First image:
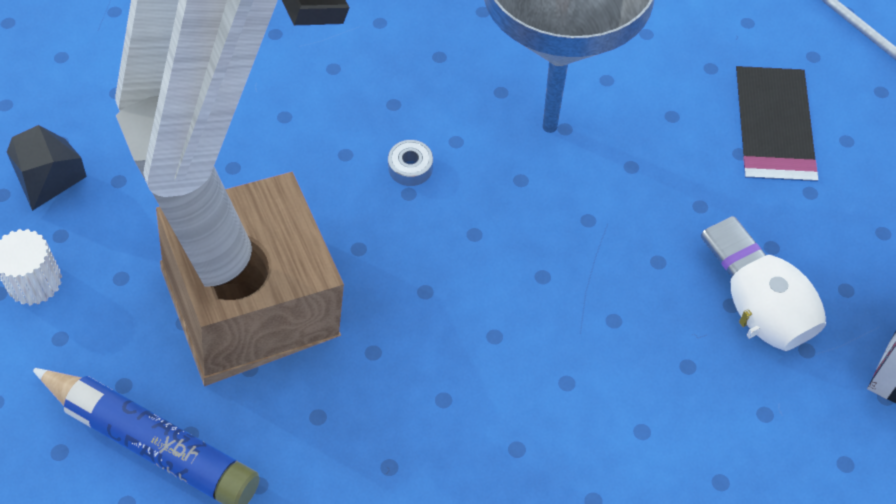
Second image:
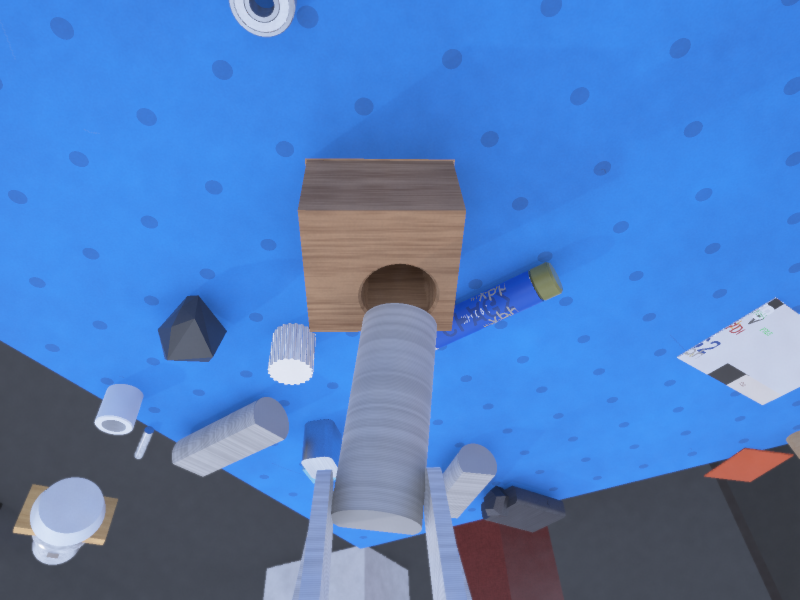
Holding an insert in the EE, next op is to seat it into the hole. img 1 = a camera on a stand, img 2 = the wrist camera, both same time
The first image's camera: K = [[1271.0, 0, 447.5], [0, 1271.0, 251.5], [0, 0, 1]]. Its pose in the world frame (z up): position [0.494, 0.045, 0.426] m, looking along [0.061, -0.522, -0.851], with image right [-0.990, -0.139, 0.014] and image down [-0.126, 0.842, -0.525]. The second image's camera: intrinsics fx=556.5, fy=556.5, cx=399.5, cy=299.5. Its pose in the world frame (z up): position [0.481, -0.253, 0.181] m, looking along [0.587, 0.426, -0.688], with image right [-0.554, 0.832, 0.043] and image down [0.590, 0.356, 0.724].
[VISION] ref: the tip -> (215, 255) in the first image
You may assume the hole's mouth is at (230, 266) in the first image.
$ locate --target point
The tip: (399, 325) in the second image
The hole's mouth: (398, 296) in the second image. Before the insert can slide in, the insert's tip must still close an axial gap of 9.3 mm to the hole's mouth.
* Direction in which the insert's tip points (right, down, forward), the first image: [0.16, 0.58, 0.80]
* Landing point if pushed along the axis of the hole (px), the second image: (398, 307)

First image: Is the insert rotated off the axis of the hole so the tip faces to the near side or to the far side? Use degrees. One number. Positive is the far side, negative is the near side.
-4
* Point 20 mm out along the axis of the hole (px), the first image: (229, 233)
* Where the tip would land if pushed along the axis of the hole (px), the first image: (215, 270)
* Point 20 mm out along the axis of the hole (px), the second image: (401, 335)
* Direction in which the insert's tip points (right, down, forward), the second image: [0.10, -0.80, 0.59]
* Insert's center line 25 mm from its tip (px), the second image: (391, 390)

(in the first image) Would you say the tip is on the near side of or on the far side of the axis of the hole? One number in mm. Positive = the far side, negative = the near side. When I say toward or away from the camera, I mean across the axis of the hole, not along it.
-1.5

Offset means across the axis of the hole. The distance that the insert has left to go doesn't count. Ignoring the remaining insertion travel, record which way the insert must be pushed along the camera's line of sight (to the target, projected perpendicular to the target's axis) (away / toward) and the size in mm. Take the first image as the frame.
Away, 1.5 mm

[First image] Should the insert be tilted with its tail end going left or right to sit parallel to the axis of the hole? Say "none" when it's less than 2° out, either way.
Right

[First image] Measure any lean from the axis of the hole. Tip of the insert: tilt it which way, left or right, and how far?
16° to the left
